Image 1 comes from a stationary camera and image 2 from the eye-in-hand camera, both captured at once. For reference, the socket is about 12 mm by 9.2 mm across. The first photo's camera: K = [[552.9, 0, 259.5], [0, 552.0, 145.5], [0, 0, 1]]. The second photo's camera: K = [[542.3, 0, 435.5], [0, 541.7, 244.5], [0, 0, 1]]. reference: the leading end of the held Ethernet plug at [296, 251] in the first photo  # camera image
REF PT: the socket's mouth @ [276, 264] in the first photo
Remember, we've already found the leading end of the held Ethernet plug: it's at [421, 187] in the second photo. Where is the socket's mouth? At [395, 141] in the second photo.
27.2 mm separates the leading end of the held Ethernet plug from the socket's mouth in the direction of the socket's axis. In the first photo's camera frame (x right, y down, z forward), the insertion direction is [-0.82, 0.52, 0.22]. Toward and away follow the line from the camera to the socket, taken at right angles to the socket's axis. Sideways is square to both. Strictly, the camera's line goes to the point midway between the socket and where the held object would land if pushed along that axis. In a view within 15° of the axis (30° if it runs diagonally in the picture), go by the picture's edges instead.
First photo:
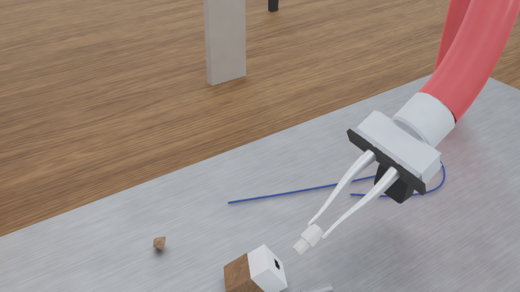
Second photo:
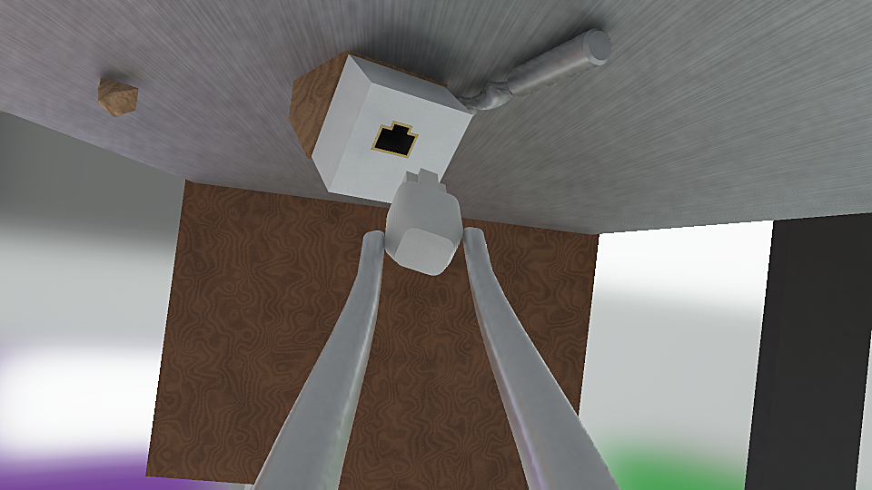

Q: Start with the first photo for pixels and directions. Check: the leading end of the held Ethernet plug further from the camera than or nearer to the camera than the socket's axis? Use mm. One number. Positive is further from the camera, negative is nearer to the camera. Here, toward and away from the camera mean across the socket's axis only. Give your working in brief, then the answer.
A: The first photo: tip at [296, 251], socket at [276, 264]
The second photo: tip at [421, 187], socket at [395, 141]
Let g be the gap along the axis, d the offset away from the first photo's camera, and s the offset downward in the first photo
s ≈ -1.7 mm
In the first photo it looks 26.2 mm out along the axis: 0.95 g + 0.3 d = 26.2
In the second photo it looks 14.5 mm out along the axis: 0.57 g - 0.81 d + 0.13 s = 14.5
Solving: g = 27.3 mm, d = 1.0 mm
So: 1.0
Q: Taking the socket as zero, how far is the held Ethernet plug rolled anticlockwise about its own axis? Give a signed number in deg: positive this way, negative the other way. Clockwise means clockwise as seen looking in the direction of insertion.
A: 2
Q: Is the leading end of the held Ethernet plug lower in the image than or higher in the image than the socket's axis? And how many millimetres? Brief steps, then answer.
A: Tip at [296, 251], socket at [276, 264]
Gap along the axis ≈ 27.2 mm
Pushed straight in, it lands at [276, 262]
Its miss has a component of 1.5 px toward the top of the picture
Scale that way ≈ 0.91 px/mm
Offset = 1.5 / 0.91 = 1.6 mm
So: 1.6 mm higher
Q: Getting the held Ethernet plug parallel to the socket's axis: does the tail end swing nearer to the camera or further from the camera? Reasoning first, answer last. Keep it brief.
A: If it were straight, the held Ethernet plug would be seen about 75° from end-on
It's seen about 93° from end-on
Its tail end leans 93 - 75 = 18° further from the camera, so its tip points nearer to the camera
So: nearer
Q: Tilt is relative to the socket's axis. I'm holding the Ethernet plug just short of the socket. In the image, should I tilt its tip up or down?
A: Up
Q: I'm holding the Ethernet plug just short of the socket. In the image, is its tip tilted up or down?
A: Down
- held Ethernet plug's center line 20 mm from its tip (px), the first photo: [309, 238]
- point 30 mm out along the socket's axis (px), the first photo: [299, 251]
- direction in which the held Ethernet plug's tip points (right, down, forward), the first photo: [-0.71, 0.69, -0.14]
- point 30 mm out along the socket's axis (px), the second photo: [432, 192]
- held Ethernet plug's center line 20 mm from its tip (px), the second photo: [423, 220]
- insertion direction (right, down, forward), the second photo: [-0.39, -0.60, 0.70]
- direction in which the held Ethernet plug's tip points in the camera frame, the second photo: [-0.04, -0.49, 0.87]
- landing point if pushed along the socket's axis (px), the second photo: [389, 142]
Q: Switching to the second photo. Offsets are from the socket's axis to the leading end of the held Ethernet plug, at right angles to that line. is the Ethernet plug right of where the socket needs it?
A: no
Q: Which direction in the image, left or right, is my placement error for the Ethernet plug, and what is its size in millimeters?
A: Left, 1.5 mm
